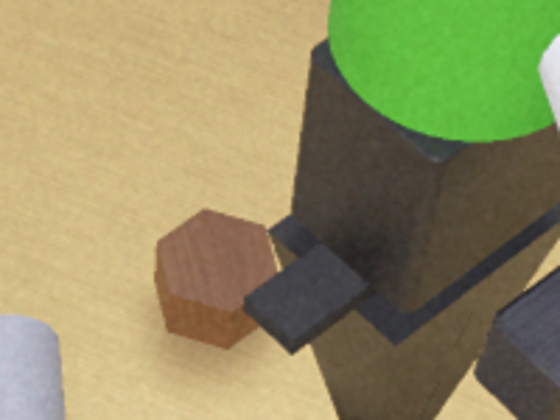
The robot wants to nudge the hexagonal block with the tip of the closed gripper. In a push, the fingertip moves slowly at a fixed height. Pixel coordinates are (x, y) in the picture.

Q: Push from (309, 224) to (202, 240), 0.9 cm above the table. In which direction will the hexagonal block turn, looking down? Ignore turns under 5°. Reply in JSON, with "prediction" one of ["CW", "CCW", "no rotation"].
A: {"prediction": "CCW"}
